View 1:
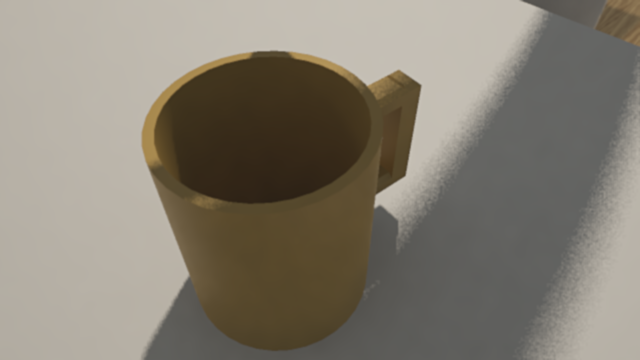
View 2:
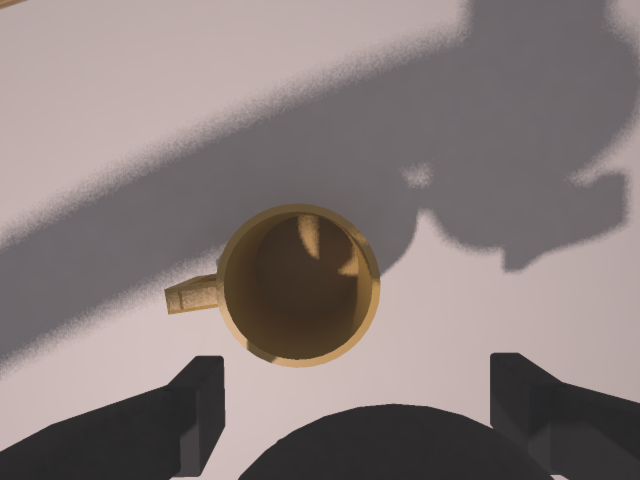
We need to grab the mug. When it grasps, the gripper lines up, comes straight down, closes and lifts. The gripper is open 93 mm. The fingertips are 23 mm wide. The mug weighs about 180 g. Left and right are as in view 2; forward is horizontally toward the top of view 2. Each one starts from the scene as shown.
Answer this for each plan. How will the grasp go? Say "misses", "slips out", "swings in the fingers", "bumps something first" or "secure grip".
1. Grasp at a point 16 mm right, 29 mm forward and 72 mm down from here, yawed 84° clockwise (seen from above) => slips out
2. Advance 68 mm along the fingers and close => bumps something first
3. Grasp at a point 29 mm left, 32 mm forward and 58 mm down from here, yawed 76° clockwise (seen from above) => secure grip
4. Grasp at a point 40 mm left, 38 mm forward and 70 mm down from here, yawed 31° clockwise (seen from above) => bumps something first
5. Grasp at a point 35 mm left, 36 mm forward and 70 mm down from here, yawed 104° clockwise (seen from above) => secure grip
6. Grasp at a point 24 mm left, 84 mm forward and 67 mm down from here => misses
